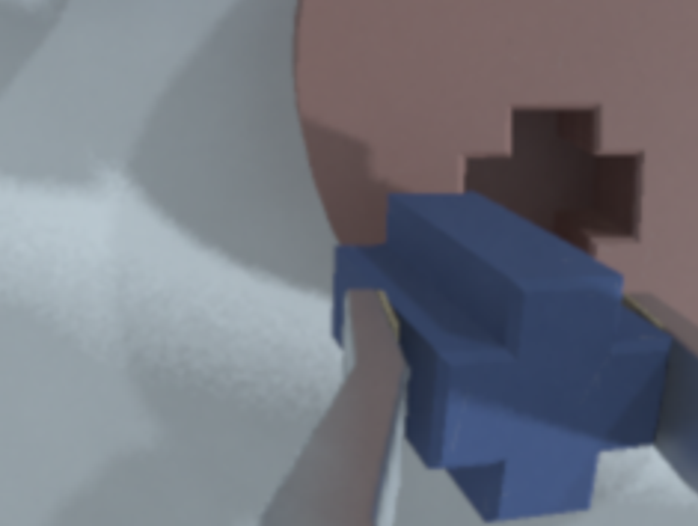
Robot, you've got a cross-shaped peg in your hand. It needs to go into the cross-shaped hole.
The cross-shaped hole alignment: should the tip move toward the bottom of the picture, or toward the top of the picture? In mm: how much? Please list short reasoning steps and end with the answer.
Tip at (423,285), cross-shaped hole at (553,199)
Gap along the axis ≈ 10.8 mm
Pushed straight in, it lands at (414,267)
Its miss has a component of 68.8 px toward the bottom of the picture
Scale that way ≈ 5.56 px/mm
Offset = 68.8 / 5.56 = 12.4 mm
Final answer: up, 12.4 mm
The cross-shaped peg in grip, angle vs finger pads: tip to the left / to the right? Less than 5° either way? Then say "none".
left
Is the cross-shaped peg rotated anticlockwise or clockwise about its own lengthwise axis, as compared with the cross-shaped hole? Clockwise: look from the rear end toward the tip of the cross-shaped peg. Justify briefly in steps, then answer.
Across its tip, its midline runs from (417,368) to (429,198)
Matched to the cross-shaped hole, that would run from (422,367) to (424,198)
So it's rolled about 3° clockwise
Final answer: clockwise
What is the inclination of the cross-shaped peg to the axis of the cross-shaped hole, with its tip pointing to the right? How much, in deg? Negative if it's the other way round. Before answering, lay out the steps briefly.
Tip at (423,285)
50 mm back along its center line: (556,404)
If it were straight, that would be at (485,408)
The difference has a component of 71.8 px to the right
At about 8.02 px/mm, that's 71.8 / 8.02 = 9.0 mm
Its rear end leans asin(9.0 / 50) = 10° that way, so its tip points to the left
Final answer: -10
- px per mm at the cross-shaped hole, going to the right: 5.4
